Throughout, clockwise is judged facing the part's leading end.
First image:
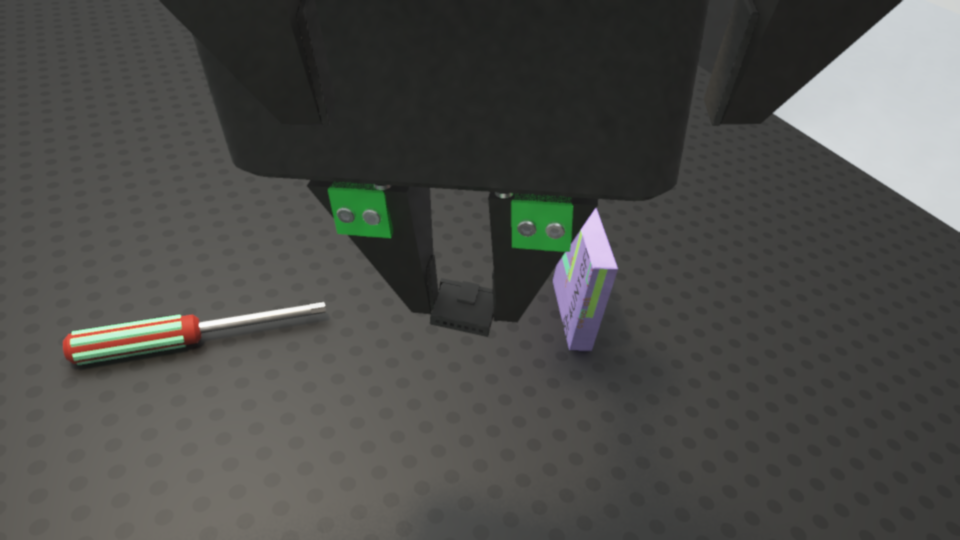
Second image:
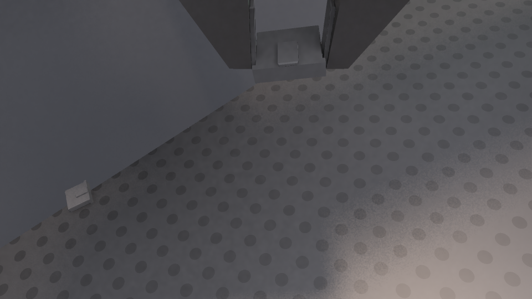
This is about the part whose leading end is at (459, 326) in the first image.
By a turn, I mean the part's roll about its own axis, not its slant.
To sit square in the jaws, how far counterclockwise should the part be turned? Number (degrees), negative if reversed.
9
